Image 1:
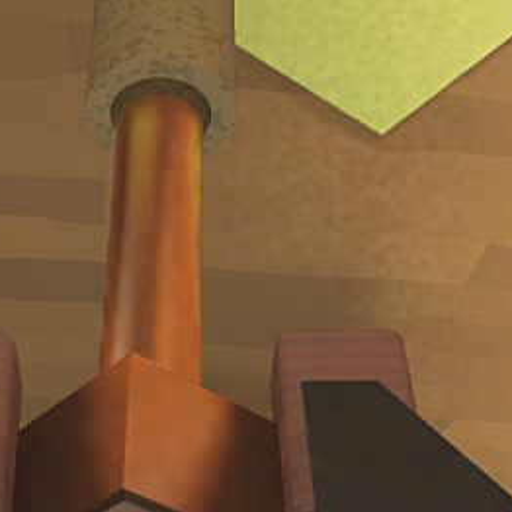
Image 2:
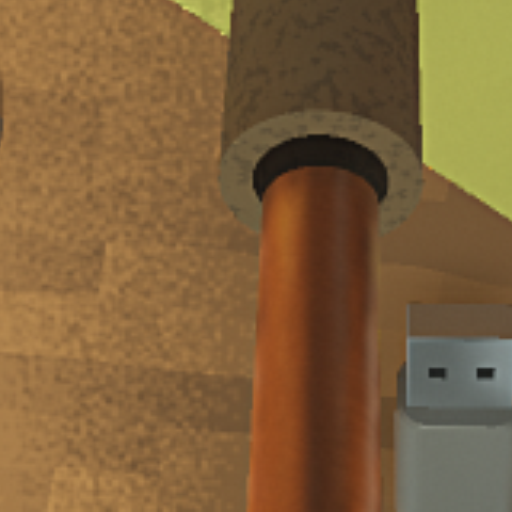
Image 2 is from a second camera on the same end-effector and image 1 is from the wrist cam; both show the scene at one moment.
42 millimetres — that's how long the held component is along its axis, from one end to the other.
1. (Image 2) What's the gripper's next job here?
It's lined up and straight, so push it straight in.
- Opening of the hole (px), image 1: (160, 115)
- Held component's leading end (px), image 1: (159, 126)
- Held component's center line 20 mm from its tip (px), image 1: (152, 302)
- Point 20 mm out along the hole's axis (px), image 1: (154, 288)
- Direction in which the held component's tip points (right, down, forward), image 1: [0.04, -0.75, 0.66]
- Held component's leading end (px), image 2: (320, 204)
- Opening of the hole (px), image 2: (320, 181)
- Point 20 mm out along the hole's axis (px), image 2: (313, 469)
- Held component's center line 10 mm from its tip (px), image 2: (317, 343)
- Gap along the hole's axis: 0.0017 m
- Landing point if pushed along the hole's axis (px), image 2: (321, 183)
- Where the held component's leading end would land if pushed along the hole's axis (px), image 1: (160, 113)
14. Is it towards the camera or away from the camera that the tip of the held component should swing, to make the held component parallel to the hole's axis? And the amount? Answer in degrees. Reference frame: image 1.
0.4° towards
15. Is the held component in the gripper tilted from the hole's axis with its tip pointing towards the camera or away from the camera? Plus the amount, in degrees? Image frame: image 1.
0.4° away
